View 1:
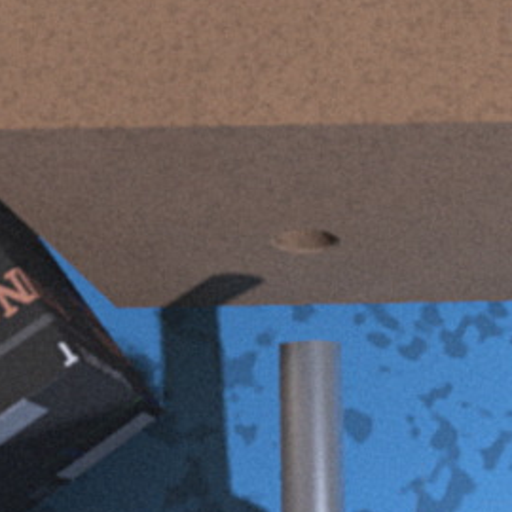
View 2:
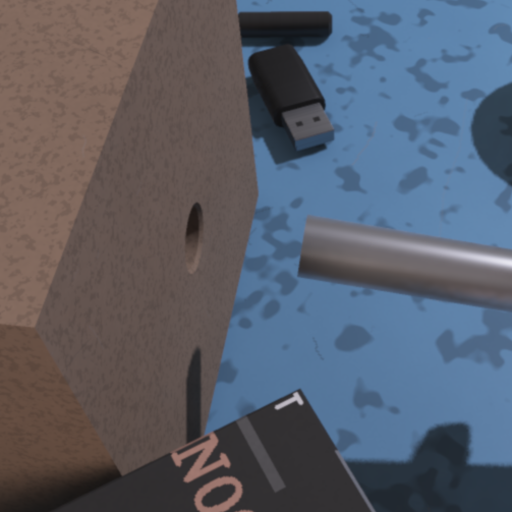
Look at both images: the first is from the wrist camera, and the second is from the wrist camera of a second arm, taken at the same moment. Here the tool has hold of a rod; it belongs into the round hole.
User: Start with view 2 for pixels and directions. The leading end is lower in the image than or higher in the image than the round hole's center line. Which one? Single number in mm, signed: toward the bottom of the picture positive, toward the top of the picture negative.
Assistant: -0.6
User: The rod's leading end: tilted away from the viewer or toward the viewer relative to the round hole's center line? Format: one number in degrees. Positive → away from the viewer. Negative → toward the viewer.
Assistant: -6
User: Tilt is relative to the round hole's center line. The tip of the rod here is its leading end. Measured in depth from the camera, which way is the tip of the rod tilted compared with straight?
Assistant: Toward the camera
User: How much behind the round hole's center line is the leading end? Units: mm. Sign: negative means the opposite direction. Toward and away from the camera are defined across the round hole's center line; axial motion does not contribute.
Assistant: 0.4
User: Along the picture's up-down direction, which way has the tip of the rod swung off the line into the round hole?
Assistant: Upward
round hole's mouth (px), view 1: (305, 242)
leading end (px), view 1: (309, 344)
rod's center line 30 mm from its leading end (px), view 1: (313, 501)
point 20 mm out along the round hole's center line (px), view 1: (306, 339)
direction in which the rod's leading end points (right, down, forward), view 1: [-0.03, -0.99, 0.11]
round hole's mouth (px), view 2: (194, 238)
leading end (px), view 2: (302, 245)
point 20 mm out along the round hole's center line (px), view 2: (296, 248)
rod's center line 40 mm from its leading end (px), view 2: (504, 279)
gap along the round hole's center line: 21.0 mm
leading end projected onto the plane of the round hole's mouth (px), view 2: (195, 235)
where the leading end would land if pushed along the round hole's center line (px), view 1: (308, 241)
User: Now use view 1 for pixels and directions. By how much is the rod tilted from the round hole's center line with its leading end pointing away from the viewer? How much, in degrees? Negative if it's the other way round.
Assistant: -7
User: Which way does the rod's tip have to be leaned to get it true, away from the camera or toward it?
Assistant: Away
